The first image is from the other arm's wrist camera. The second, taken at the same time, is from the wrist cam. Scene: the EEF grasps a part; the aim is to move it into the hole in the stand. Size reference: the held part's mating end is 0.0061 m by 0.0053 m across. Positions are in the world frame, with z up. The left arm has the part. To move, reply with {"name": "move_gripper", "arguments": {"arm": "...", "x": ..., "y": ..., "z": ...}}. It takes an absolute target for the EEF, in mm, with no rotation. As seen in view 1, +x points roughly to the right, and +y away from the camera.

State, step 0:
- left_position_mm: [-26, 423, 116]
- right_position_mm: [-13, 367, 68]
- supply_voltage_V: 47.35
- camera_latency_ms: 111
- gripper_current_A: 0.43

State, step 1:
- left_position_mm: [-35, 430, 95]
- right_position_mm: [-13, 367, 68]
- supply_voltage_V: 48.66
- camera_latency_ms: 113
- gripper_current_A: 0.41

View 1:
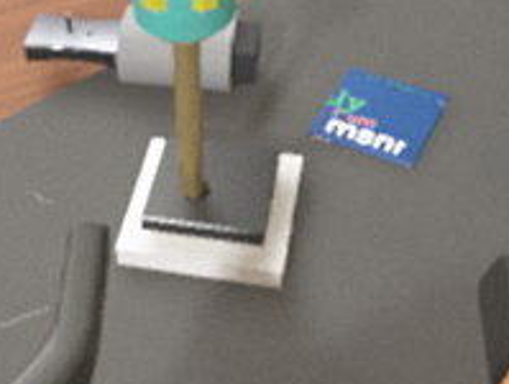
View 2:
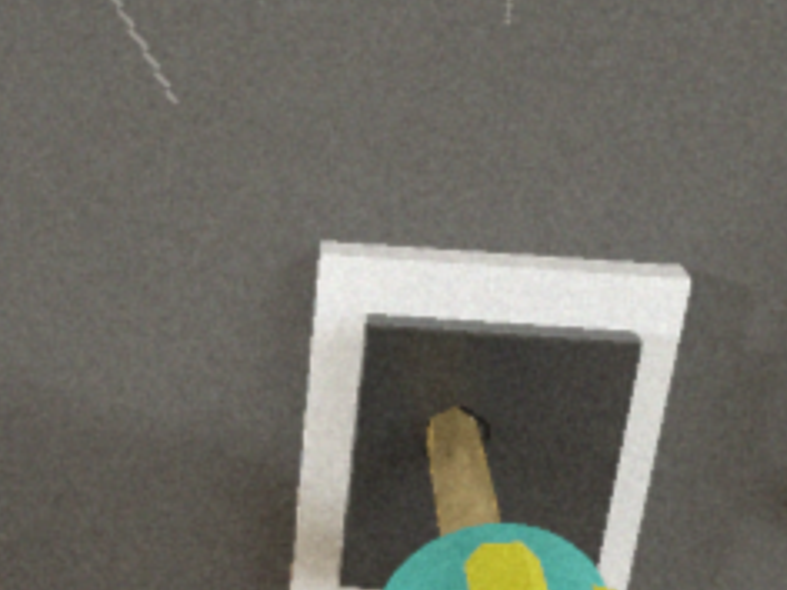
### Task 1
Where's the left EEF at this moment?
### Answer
[-35, 430, 95]
